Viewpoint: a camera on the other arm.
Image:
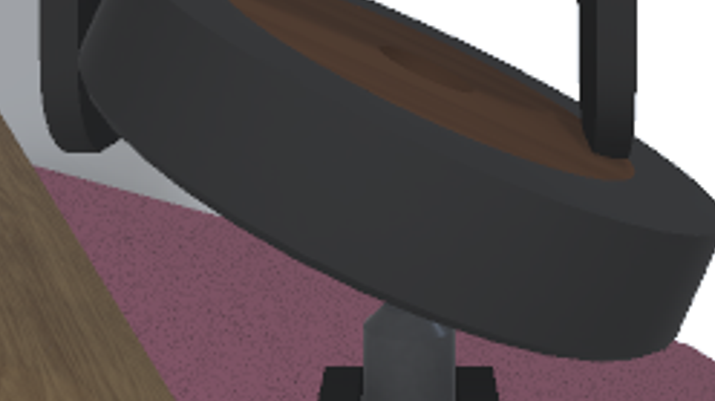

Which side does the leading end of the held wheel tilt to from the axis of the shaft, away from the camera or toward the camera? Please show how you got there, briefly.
If it were straight, the held wheel would be seen about 78° from end-on
It's seen about 75° from end-on
Its rear end leans 78 - 75 = 3° toward the camera, so its leading end points away from the camera
Final answer: away
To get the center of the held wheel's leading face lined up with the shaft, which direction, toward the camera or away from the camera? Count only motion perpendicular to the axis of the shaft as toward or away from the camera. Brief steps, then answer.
Leading end at (376, 177), shaft at (409, 305)
Gap along the axis ≈ 11.2 mm
Pushed straight on, it lands at (376, 315)
Its miss has a component of 9.4 px toward the camera
Scale that way ≈ 3.86 px/mm
Offset = 9.4 / 3.86 = 2.4 mm
Final answer: away
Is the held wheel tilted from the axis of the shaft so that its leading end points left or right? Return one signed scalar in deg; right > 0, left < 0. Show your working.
Leading end at (376, 177)
10 mm back along its center line: (426, 68)
If it were straight, that would be at (377, 57)
The difference has a component of 48.6 px right
At about 11.89 px/mm, that's 48.6 / 11.89 = 4.1 mm
Its rear end leans asin(4.1 / 10) = 24° that way, so its leading end points left
Final answer: -24
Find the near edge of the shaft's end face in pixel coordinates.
(409, 314)
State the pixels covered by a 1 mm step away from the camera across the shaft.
3.8
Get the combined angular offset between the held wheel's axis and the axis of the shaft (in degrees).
24
